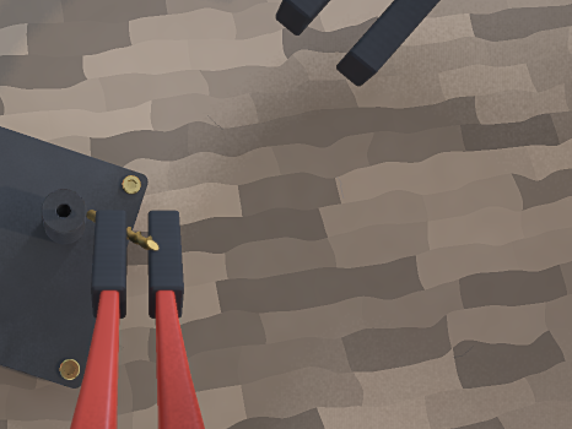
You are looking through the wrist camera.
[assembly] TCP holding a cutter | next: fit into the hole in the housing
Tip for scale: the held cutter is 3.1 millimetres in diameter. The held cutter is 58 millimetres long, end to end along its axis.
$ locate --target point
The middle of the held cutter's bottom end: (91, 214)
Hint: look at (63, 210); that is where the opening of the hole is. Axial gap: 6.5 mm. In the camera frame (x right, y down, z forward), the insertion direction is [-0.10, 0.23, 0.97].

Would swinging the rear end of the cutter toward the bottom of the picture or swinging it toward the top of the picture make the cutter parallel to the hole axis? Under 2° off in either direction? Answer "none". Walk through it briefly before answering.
Lower end at (91, 214)
50 mm back along its center line: (141, 239)
If it were straight, that would be at (96, 168)
The difference has a component of 66.1 px toward the bottom of the picture
At about 4.34 px/mm, that's 66.1 / 4.34 = 15.2 mm
Its rear end leans asin(15.2 / 50) = 18° that way, so its lower end points toward the top of the picture
=> Up
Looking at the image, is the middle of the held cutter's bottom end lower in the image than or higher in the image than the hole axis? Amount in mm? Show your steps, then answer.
Lower end at (91, 214), hole at (63, 210)
Gap along the axis ≈ 6.5 mm
Pushed straight in, it lands at (90, 218)
Its miss has a component of 7.8 px toward the bottom of the picture
Scale that way ≈ 3.13 px/mm
Offset = 7.8 / 3.13 = 2.5 mm
=> Lower, 2.5 mm
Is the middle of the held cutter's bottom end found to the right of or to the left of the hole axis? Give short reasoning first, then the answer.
Lower end at (91, 214), hole at (63, 210)
Gap along the axis ≈ 6.5 mm
Pushed straight in, it lands at (90, 218)
Its miss has a component of 27.2 px to the right
Scale that way ≈ 3.22 px/mm
Offset = 27.2 / 3.22 = 8.4 mm
=> Right
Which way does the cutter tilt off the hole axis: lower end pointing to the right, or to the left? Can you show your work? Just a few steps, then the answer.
Lower end at (91, 214)
50 mm back along its center line: (141, 239)
If it were straight, that would be at (96, 168)
The difference has a component of 45.9 px to the right
At about 4.45 px/mm, that's 45.9 / 4.45 = 10.3 mm
Its rear end leans asin(10.3 / 50) = 12° that way, so its lower end points to the left
=> Left
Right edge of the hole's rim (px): (70, 210)
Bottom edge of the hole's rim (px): (63, 217)
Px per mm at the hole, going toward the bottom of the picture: 3.1
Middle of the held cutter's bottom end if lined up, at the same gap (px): (63, 206)
